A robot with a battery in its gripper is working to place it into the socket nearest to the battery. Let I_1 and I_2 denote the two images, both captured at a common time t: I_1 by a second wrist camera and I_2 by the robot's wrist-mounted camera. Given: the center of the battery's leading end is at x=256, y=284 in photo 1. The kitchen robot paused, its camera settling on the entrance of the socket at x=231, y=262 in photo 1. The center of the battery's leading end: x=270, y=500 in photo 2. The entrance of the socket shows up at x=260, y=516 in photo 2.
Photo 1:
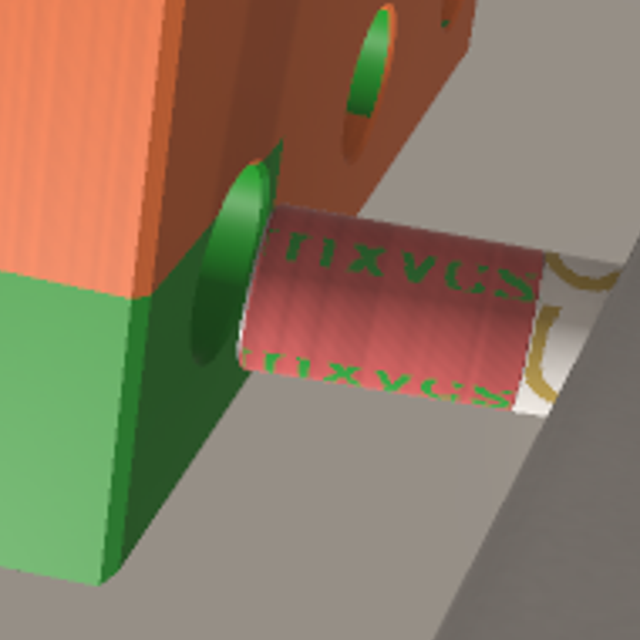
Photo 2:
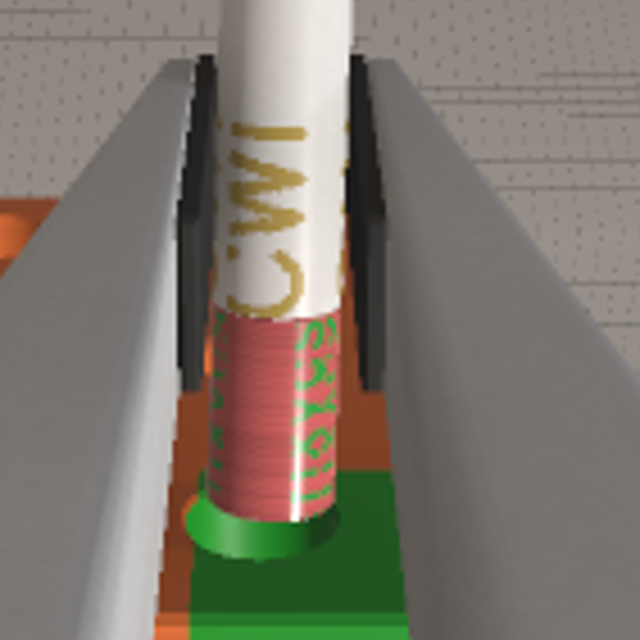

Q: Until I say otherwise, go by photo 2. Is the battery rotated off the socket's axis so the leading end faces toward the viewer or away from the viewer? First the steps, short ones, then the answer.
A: Leading end at x=270, y=500
30 mm back along its center line: x=281, y=144
If it were straight, that would be at x=269, y=159
The difference has a component of 19.4 px away from the viewer
At about 4.34 px/mm, that's 19.4 / 4.34 = 4.5 mm
Its tail end leans asin(4.5 / 30) = 9° that way, so its leading end points toward the viewer
Answer: toward
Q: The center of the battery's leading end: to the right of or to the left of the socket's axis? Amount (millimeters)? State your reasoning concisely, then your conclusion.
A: Leading end at x=270, y=500, socket at x=260, y=516
Gap along the axis ≈ 1.8 mm
Pushed straight in, it lands at x=270, y=520
Its miss has a component of 10.0 px to the right
Scale that way ≈ 12.05 px/mm
Offset = 10.0 / 12.05 = 0.8 mm
Answer: 0.8 mm right
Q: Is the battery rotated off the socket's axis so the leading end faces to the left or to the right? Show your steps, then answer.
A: Leading end at x=270, y=500
30 mm back along its center line: x=281, y=144
If it were straight, that would be at x=269, y=159
The difference has a component of 12.2 px to the right
At about 12.64 px/mm, that's 12.2 / 12.64 = 1.0 mm
Its tail end leans asin(1.0 / 30) = 2° that way, so its leading end points to the left
Answer: left
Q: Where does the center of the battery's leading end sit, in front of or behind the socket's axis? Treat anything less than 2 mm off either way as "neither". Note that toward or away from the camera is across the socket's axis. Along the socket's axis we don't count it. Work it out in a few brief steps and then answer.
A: Photo 2: leading end at x=270, y=500, socket at x=260, y=516
Photo 1: leading end at x=256, y=284, socket at x=231, y=262
Let g be the gap along the axis, d the offset away from photo 2's camera, and s the offset to the right in photo 2
s ≈ 0.8 mm
In photo 2 it looks 1.3 mm out along the axis: 0.86 g + 0.51 d = 1.3
In photo 1 it looks 1.0 mm across the axis (down is positive): -0.52 d + 0.85 s = 1.0
Solving: g = 1.9 mm, d = -0.6 mm
Answer: neither
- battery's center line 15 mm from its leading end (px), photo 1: x=496, y=324
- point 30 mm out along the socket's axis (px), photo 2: x=259, y=179
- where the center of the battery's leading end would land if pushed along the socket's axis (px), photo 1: x=226, y=277
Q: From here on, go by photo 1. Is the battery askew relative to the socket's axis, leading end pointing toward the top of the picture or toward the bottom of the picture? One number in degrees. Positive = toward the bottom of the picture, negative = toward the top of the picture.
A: 3
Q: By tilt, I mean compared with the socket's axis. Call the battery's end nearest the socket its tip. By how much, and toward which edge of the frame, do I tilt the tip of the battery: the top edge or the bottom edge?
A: 3° toward the top edge
